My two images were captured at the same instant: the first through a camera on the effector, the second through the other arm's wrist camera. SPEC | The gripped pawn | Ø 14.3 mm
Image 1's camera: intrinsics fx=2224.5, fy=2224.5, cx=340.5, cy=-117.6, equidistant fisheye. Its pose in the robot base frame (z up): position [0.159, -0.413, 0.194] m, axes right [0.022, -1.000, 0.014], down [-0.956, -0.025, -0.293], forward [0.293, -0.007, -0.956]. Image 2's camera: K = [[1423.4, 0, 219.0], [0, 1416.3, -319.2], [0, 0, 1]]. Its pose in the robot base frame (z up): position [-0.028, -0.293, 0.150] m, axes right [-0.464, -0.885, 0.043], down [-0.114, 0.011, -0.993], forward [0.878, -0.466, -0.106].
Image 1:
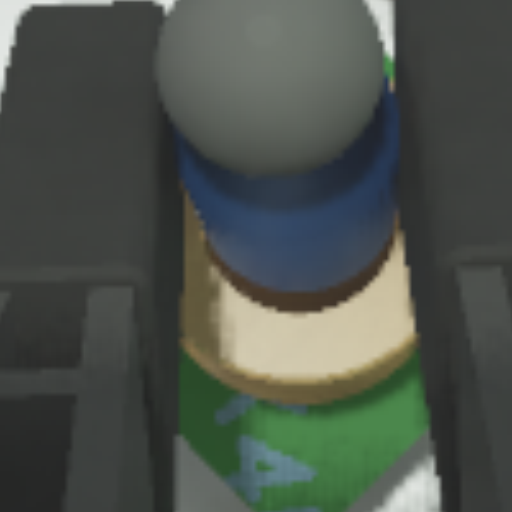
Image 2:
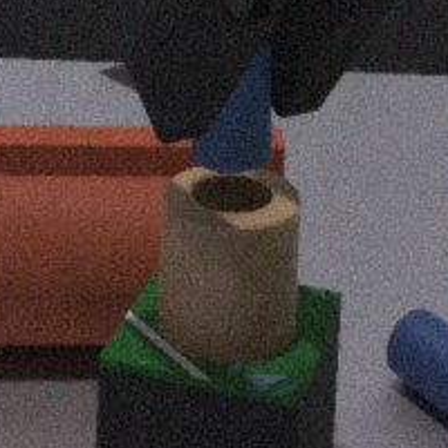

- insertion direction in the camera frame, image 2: [-0.04, 0.99, 0.11]
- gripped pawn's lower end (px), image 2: x=232, y=157
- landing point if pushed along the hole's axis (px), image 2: x=230, y=192
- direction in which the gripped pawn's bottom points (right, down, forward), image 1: [0.03, 0.35, 0.94]
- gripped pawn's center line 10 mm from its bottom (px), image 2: x=231, y=103
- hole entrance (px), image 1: x=299, y=215
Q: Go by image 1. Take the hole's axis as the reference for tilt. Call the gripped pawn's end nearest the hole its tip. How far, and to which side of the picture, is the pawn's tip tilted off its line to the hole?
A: 2° to the right
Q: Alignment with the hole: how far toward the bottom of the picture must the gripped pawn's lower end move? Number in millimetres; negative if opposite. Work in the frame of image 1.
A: 0.5
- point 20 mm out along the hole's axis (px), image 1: x=297, y=169
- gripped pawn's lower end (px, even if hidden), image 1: x=298, y=194
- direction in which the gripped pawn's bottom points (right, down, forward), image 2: [0.02, 1.00, 0.07]
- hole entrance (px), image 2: x=232, y=193
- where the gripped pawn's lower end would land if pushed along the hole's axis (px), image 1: x=299, y=208
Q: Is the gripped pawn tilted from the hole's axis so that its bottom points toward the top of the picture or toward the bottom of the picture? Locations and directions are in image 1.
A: down
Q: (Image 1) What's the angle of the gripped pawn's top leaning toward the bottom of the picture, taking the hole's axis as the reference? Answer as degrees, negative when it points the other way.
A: -4
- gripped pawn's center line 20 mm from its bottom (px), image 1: x=283, y=123
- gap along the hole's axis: 6.6 mm
